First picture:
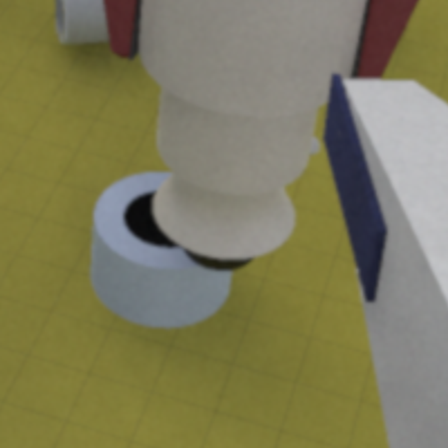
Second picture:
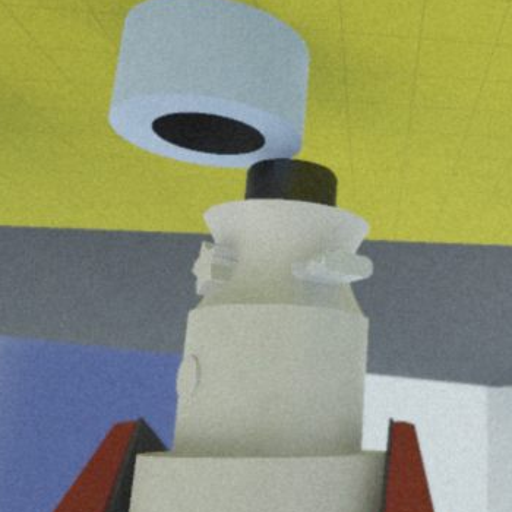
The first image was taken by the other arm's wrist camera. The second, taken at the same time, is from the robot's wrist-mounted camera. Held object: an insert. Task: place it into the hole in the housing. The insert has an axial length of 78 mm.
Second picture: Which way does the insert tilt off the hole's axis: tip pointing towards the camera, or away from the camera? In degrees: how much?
0°

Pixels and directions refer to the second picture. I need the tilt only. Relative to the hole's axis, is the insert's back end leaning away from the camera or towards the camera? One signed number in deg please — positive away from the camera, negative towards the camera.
0

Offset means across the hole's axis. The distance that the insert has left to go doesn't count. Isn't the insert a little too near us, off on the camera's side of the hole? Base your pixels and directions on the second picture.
No

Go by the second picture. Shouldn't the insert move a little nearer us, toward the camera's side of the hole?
Yes
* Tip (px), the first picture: (219, 245)
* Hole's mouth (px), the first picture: (166, 218)
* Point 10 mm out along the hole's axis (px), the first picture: (169, 183)
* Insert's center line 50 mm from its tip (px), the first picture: (245, 48)
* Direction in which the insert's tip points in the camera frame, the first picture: [-0.04, 0.79, 0.61]
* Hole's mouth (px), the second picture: (209, 135)
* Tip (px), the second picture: (293, 173)
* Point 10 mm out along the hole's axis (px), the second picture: (203, 189)
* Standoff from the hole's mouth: 4 mm
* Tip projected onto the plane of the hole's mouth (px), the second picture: (294, 155)
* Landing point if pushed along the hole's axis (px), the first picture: (217, 257)
